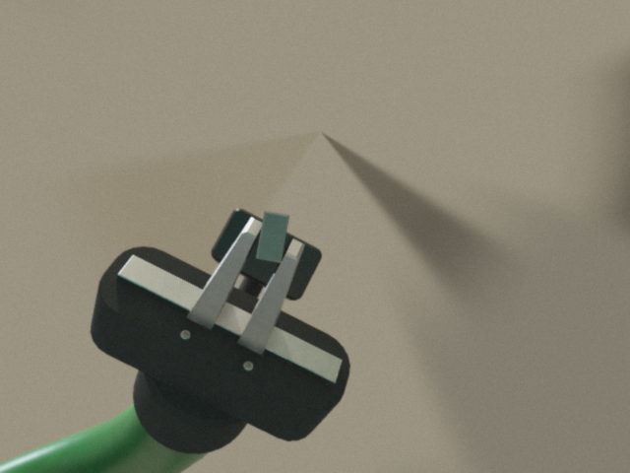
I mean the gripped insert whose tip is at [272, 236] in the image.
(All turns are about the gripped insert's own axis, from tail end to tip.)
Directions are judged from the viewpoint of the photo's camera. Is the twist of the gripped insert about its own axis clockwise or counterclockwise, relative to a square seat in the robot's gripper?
Counterclockwise
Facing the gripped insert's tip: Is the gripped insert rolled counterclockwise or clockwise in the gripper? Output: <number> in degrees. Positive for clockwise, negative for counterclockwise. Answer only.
-17
